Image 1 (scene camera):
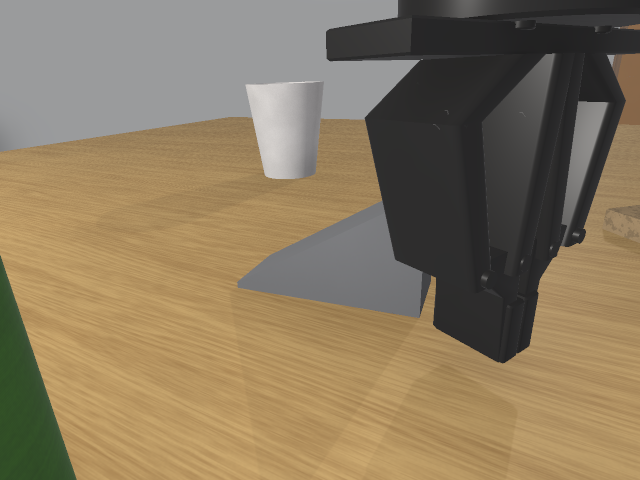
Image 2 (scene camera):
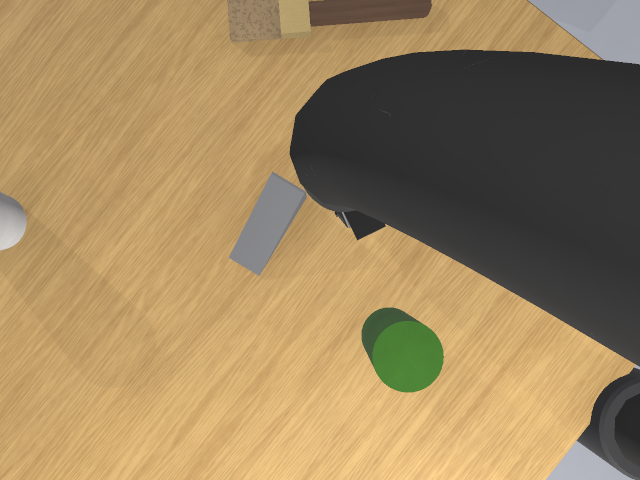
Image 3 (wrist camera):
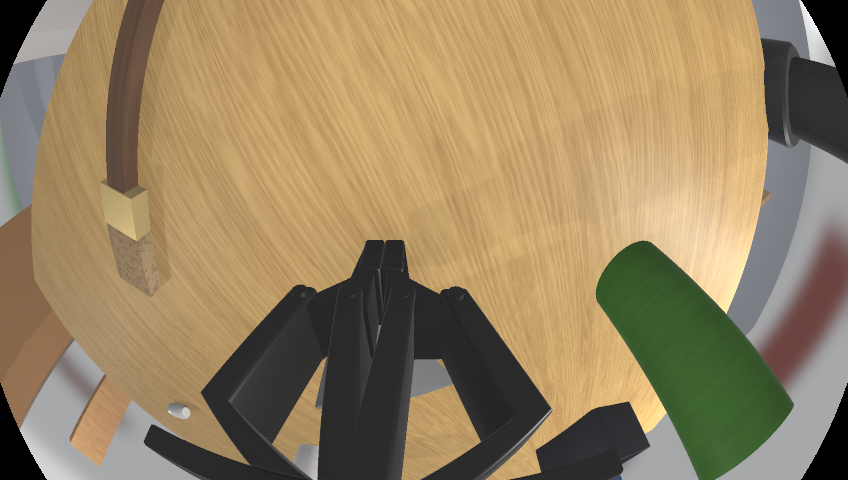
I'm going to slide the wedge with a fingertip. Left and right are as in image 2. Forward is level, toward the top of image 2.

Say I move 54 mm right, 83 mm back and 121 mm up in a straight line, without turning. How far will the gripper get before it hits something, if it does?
All the way
